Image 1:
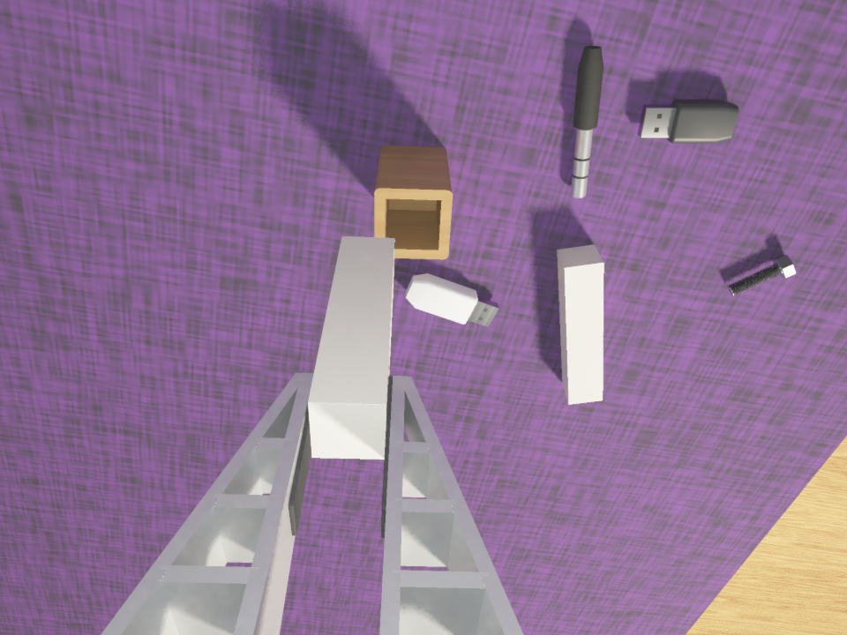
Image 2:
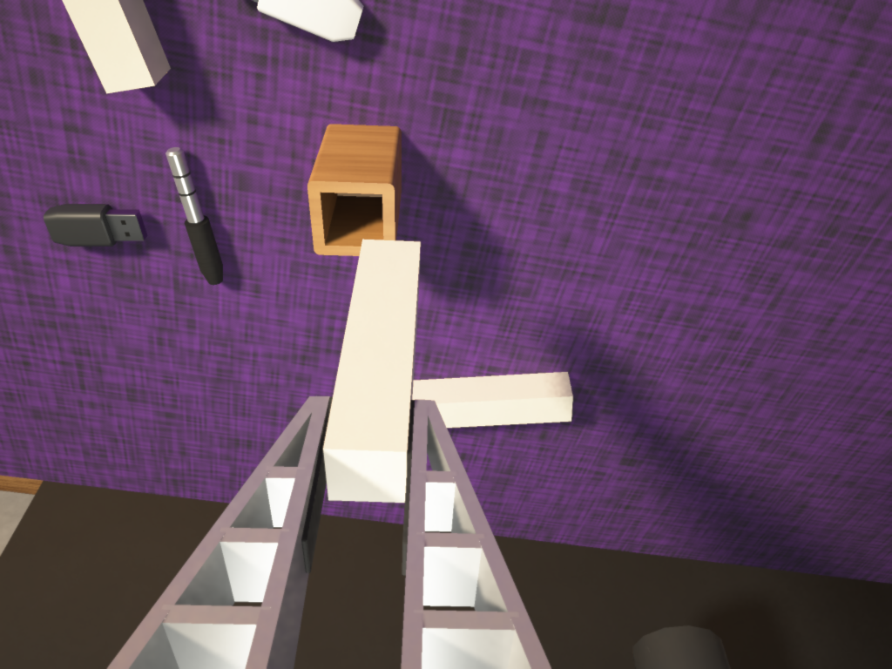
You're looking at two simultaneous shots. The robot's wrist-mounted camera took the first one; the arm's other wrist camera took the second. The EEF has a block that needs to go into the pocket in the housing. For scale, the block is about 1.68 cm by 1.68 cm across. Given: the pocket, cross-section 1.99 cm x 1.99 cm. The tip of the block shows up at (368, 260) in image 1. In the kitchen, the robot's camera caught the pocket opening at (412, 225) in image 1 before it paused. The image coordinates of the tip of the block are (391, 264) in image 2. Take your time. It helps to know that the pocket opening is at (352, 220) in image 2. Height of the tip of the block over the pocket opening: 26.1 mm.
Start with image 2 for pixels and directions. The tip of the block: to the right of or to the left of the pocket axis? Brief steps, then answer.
Tip at (391, 264), pocket at (352, 220)
Gap along the axis ≈ 26.1 mm
Pushed straight in, it lands at (396, 220)
Its miss has a component of 43.1 px right
Scale that way ≈ 3.07 px/mm
Offset = 43.1 / 3.07 = 14.0 mm
Answer: right
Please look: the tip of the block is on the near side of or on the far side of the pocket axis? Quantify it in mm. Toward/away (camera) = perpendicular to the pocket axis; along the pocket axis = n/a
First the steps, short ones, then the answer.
Image 2: tip at (391, 264), pocket at (352, 220)
Image 1: tip at (368, 260), pocket at (412, 225)
Let g be the gap along the axis, d the offset away from image 2's camera, and s the offset to the right in image 2
s ≈ 14.1 mm
In image 2 it looks 10.1 mm out along the axis: 0.51 g + 0.86 d - 0.05 s = 10.1
In image 1 it looks 11.6 mm out along the axis: 0.43 g - 0.89 d - 0.17 s = 11.6
Solving: g = 26.3 mm, d = -3.0 mm
Answer: 3.0 mm to the near side
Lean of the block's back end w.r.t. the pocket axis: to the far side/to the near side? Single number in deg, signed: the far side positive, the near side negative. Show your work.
If it were straight, the block would be seen about 34° from end-on
It's seen about 34° from end-on
Its back end leans 34 - 34 = 0°
Answer: 0
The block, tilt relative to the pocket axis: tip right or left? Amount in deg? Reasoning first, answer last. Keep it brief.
Tip at (391, 264)
50 mm back along its center line: (377, 379)
If it were straight, that would be at (379, 379)
The difference has a component of 1.2 px left
At about 4.13 px/mm, that's 1.2 / 4.13 = 0.3 mm
Its back end leans asin(0.3 / 50) = 0° that way
Answer: 0 degrees
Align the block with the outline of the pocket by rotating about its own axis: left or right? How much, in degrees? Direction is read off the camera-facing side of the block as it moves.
1 degree left
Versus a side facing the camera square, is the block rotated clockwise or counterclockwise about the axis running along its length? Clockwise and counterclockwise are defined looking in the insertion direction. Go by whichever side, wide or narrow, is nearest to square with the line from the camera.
counterclockwise
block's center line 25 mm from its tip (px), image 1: (363, 300)
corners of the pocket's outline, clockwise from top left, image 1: (385, 198), (441, 200), (438, 250), (385, 248)
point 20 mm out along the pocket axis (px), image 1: (412, 251)
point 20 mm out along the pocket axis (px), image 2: (346, 253)
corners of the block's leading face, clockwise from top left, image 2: (362, 239), (420, 241), (419, 288), (364, 286)
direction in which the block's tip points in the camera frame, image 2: [0.00, -0.64, 0.77]
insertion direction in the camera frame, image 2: [0.00, -0.64, 0.77]
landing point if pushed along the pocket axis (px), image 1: (372, 225)
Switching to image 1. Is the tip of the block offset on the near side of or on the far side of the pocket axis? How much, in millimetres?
1.4 mm to the far side
